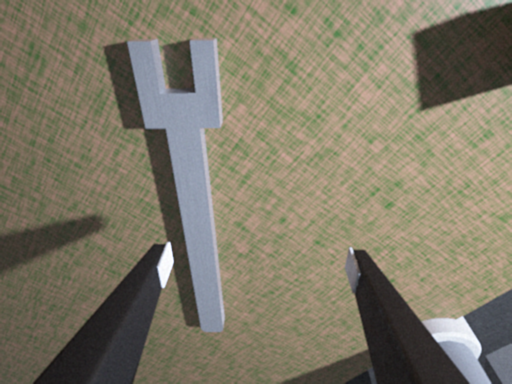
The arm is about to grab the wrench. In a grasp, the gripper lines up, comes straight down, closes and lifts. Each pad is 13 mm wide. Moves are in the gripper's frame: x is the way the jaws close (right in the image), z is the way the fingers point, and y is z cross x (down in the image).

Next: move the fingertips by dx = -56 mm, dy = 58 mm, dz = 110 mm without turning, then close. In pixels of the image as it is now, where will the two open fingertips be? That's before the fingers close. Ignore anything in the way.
(149, 214) and (244, 216)

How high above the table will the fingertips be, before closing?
5 mm

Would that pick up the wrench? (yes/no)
yes
